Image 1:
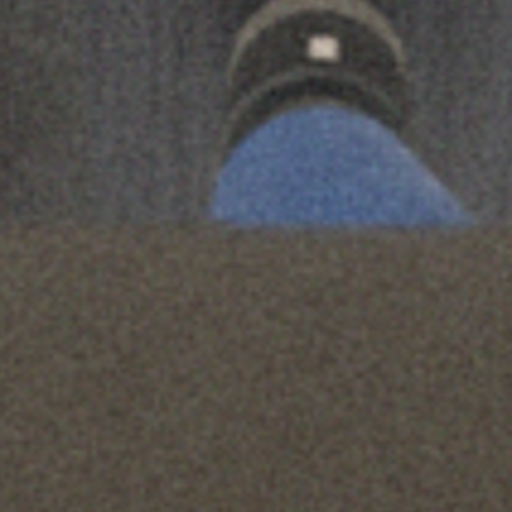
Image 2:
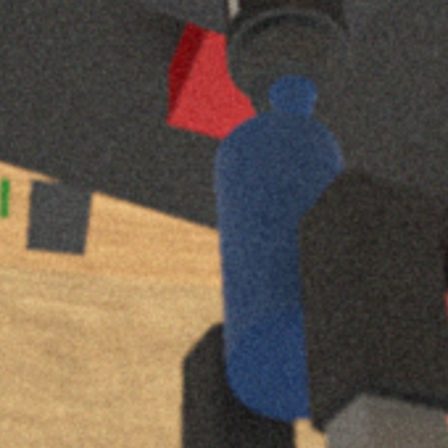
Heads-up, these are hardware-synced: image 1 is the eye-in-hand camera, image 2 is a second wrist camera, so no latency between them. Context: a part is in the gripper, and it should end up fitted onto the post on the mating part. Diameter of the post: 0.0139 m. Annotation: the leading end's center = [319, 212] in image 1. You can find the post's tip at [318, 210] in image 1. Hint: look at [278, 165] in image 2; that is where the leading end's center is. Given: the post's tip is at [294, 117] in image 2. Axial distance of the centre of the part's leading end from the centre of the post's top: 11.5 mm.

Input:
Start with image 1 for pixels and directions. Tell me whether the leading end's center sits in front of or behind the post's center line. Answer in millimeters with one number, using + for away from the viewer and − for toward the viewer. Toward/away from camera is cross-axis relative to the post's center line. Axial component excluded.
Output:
-3

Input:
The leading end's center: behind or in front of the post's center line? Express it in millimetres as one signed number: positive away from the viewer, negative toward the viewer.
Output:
-3

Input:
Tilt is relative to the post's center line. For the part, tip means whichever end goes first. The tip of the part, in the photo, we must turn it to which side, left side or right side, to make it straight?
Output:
right

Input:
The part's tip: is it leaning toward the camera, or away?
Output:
away

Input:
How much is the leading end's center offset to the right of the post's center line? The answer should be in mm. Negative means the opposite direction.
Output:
0
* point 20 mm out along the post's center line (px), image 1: [317, 291]
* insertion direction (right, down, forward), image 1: [-0.08, -0.30, 0.95]
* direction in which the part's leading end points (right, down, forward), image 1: [-0.24, -0.25, 0.94]
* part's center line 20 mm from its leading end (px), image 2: [292, 261]
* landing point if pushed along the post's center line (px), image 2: [273, 108]
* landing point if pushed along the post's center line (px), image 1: [319, 171]

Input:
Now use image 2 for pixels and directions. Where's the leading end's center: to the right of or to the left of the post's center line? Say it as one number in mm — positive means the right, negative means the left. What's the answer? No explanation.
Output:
-3

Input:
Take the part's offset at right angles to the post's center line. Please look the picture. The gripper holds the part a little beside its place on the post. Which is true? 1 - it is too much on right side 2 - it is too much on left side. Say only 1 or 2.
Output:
2
